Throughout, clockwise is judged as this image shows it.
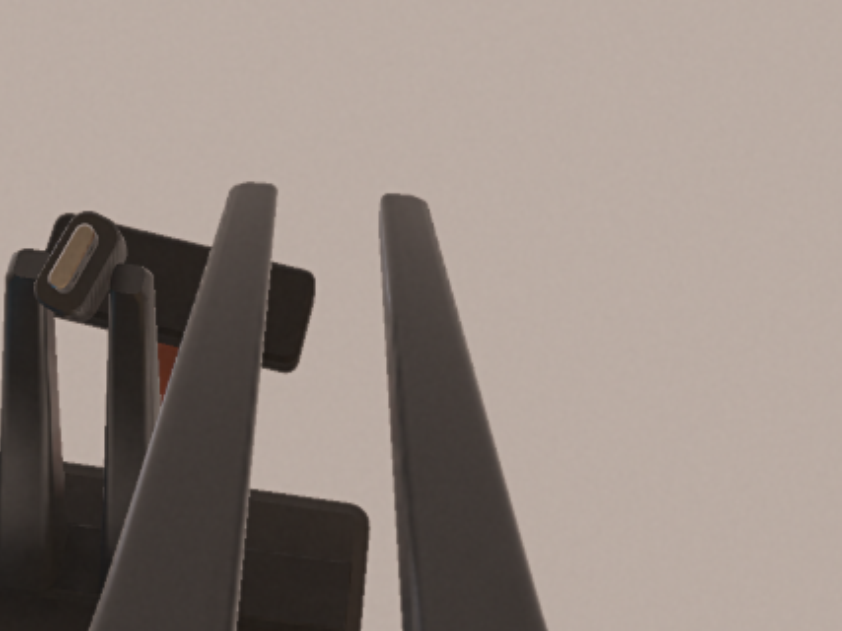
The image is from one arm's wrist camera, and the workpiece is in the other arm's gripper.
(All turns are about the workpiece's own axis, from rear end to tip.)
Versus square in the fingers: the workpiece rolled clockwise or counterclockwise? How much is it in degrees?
clockwise, 18°
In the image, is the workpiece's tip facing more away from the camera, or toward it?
toward
